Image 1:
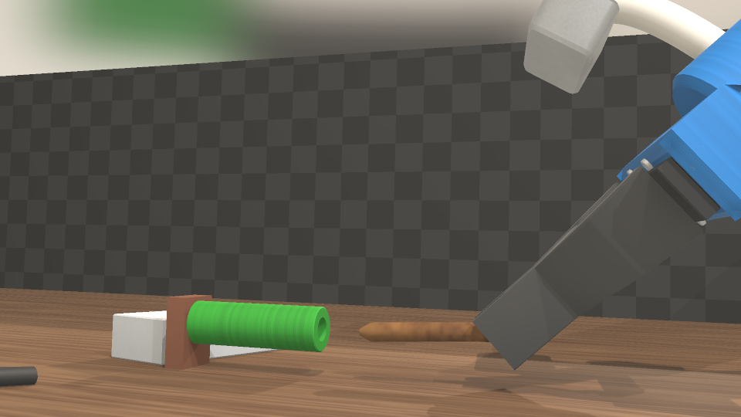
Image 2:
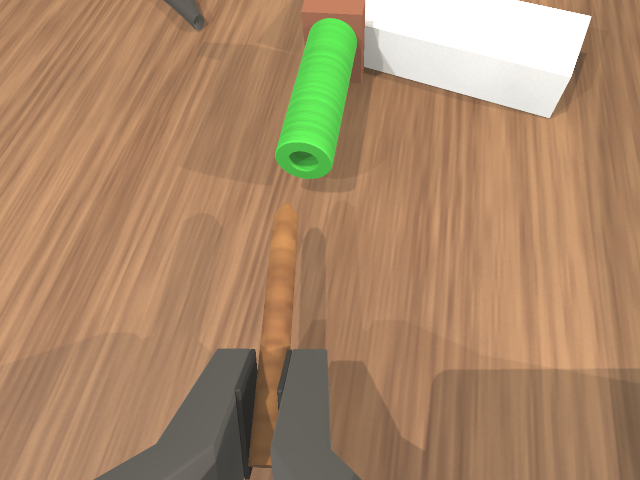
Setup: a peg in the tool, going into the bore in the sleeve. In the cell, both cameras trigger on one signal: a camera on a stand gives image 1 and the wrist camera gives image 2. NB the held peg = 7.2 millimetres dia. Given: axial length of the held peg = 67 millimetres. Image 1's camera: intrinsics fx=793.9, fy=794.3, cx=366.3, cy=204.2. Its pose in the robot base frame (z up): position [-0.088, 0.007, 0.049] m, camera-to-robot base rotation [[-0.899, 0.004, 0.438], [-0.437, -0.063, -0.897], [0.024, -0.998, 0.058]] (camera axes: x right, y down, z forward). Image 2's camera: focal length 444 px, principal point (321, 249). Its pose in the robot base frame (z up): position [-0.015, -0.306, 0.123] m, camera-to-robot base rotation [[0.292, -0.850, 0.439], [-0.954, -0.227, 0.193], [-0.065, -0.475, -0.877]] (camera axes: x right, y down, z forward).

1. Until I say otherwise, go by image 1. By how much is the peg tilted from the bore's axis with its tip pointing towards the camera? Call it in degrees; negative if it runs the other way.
8
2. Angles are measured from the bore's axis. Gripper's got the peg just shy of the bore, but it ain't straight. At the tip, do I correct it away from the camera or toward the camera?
Away
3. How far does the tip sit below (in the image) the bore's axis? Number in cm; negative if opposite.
0.02
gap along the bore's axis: 1.63 cm
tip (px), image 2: (287, 205)
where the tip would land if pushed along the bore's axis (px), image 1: (320, 329)
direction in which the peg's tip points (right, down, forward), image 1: [-0.98, 0.03, 0.18]
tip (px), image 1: (359, 332)
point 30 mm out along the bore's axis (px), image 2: (282, 247)
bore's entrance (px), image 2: (303, 161)
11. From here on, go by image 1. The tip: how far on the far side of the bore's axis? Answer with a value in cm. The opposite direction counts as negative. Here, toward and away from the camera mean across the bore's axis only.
-0.16
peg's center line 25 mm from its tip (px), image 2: (280, 284)
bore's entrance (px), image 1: (322, 329)
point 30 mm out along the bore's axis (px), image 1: (395, 333)
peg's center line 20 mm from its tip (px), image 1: (411, 332)
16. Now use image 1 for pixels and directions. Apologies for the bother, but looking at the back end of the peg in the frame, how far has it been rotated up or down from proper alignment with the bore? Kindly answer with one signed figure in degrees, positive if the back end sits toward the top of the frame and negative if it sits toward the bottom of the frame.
+3°
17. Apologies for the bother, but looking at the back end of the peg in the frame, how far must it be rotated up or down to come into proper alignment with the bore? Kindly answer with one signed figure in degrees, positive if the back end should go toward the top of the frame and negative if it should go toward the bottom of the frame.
-3°
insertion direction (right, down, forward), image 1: [-0.95, 0.00, 0.32]
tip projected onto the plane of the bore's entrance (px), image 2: (298, 161)
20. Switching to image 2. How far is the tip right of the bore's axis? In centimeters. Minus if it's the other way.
-0.16
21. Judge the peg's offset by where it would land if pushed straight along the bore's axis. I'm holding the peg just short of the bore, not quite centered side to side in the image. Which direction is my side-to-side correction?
Rightward.
